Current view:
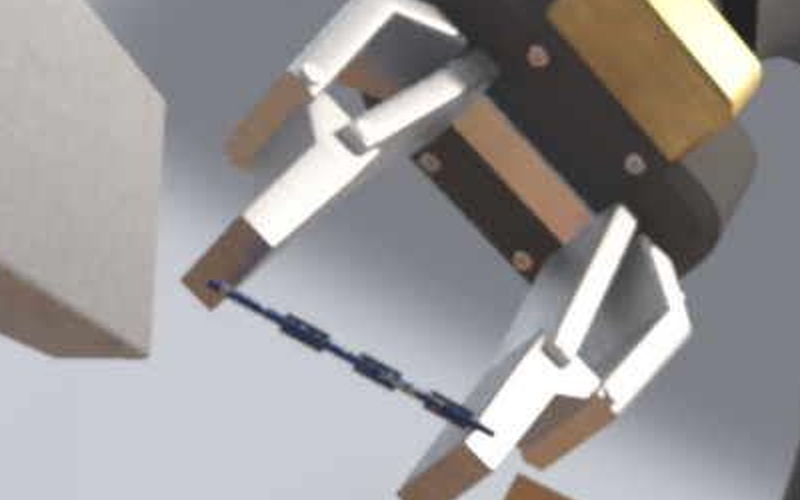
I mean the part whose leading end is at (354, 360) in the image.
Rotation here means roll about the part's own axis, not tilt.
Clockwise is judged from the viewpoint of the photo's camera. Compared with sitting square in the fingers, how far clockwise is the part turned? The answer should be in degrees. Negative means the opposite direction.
-17

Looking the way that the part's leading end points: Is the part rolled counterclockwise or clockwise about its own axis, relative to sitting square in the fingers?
clockwise

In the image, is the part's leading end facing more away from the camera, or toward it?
toward

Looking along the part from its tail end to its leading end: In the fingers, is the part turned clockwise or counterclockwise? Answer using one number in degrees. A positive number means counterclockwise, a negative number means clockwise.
-17

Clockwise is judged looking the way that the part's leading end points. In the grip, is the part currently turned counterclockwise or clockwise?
clockwise
